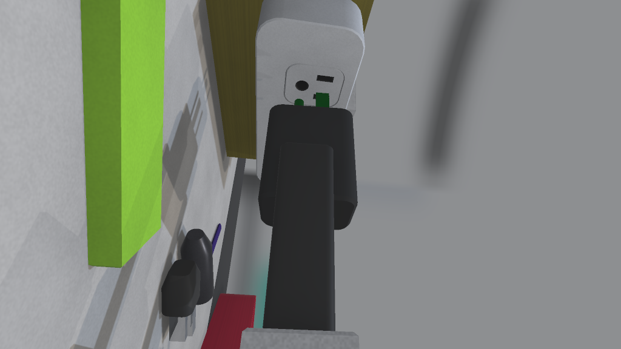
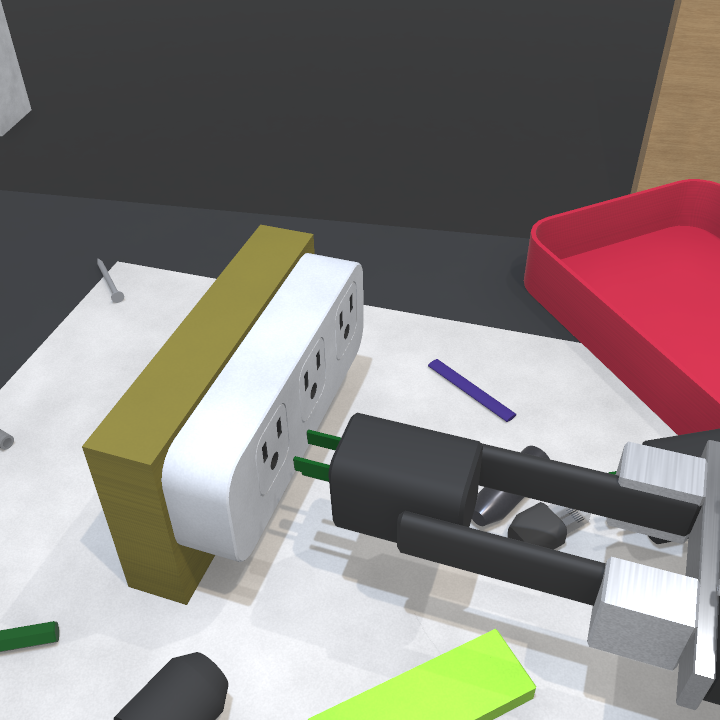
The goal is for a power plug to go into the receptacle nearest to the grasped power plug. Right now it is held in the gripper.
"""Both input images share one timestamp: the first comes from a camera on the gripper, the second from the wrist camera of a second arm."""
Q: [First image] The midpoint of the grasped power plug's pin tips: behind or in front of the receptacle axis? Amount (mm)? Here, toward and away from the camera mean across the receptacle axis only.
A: 0.0 mm
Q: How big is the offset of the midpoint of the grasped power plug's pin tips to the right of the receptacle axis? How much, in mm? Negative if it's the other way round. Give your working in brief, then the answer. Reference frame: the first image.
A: Tip at [310, 102], receptacle at [313, 87]
Gap along the axis ≈ 11.1 mm
Pushed straight in, it lands at [311, 87]
Its miss has a component of 1.7 px to the left
Scale that way ≈ 1.93 px/mm
Offset = 1.7 / 1.93 = 0.9 mm
Final answer: -0.9
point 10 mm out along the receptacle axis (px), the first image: [312, 100]
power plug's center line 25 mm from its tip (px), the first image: [309, 141]
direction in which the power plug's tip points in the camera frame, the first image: [0.03, -0.84, 0.55]
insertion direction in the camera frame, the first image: [0.03, -0.84, 0.55]
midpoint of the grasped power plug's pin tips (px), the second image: [301, 458]
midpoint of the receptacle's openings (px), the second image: [273, 449]
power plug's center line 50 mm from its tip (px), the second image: [436, 492]
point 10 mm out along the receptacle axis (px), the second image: [298, 456]
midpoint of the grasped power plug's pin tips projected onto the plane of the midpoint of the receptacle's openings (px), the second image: [273, 451]
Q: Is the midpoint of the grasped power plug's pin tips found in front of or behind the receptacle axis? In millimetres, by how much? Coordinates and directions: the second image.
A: behind, 0.7 mm
